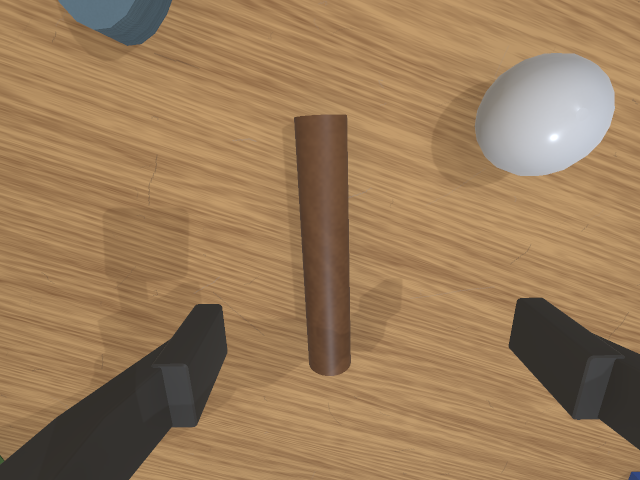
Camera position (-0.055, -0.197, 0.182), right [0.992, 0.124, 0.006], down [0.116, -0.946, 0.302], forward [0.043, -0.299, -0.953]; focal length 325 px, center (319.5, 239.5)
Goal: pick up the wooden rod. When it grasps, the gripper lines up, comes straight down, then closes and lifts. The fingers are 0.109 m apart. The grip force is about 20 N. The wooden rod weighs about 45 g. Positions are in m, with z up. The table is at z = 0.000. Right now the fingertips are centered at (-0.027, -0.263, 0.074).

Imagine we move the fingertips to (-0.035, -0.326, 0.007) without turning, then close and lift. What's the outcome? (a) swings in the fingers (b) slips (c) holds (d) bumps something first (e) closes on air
c
